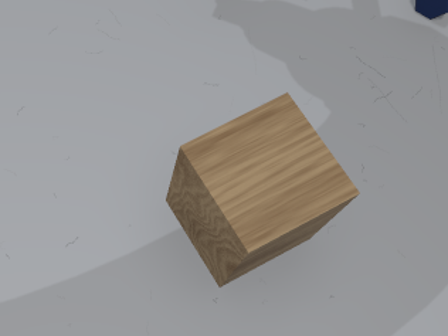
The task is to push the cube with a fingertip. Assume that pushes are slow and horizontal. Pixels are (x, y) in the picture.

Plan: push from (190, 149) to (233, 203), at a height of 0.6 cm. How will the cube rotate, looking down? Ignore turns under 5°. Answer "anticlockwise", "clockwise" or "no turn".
no turn
